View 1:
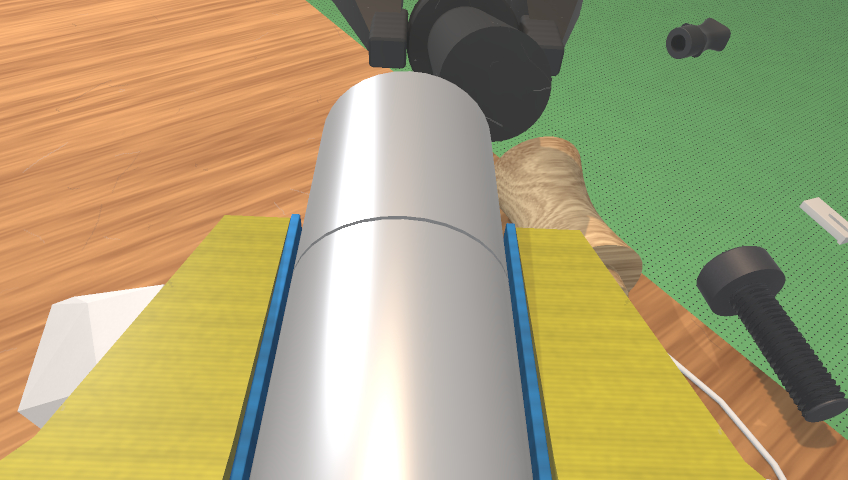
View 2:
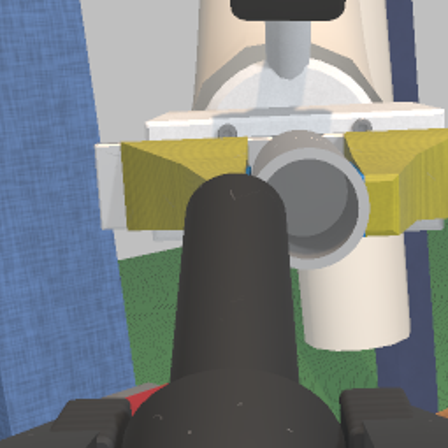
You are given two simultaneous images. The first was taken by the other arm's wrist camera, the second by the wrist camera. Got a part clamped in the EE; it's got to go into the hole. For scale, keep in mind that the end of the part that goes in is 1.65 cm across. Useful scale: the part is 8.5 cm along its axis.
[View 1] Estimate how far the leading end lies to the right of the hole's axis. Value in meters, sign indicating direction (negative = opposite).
0.0125
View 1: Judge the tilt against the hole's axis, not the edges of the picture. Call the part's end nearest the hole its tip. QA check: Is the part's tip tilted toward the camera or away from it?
The tip is tilted 21° toward the camera.
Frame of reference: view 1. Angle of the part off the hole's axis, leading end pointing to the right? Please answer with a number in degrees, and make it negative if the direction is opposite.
3
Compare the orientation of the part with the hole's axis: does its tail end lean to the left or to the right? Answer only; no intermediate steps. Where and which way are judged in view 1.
Left
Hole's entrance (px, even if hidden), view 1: [406, 147]
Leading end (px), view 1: [494, 86]
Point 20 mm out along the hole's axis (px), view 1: [409, 69]
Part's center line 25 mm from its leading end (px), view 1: [477, 63]
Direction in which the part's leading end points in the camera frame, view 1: [0.01, 0.40, -0.92]
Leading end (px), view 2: [235, 218]
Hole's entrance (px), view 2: [308, 209]
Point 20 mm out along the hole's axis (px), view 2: [313, 227]
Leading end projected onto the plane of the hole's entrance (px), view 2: [238, 206]
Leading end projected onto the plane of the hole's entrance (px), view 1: [503, 144]
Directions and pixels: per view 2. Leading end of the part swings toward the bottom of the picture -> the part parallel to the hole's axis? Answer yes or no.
Yes
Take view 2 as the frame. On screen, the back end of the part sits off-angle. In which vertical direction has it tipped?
Down
